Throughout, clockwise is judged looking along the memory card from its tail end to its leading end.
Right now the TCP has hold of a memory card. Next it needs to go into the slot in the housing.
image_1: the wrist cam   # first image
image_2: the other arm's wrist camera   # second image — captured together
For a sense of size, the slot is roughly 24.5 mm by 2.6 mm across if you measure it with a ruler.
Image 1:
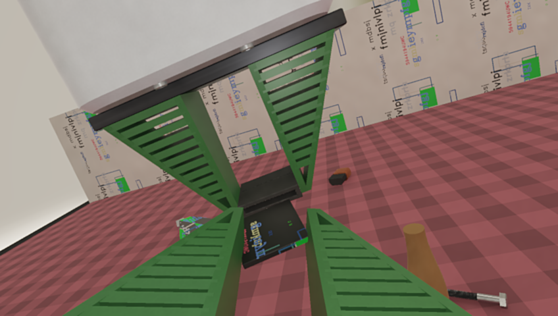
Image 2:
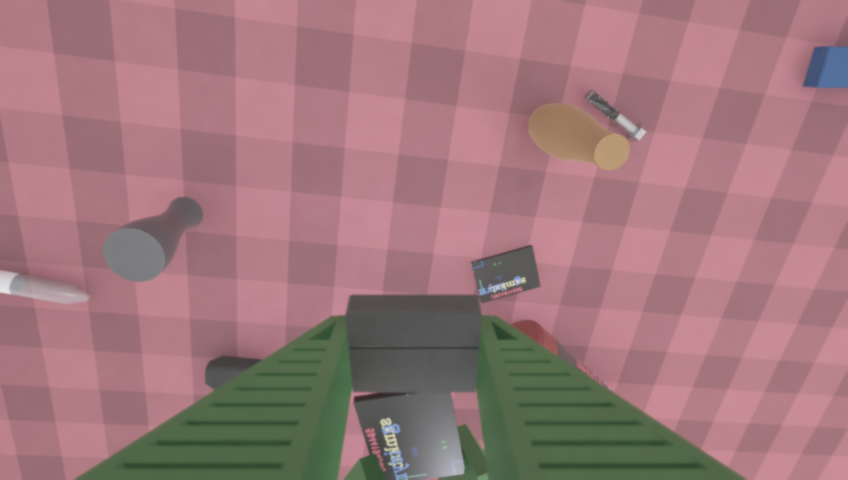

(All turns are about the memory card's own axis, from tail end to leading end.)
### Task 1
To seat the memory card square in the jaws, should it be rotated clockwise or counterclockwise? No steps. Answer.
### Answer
clockwise

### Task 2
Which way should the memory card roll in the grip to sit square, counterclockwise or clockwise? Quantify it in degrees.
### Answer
clockwise, 21.2 degrees

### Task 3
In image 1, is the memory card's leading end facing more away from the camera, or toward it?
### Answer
away

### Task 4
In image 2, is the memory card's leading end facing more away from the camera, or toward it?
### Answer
toward
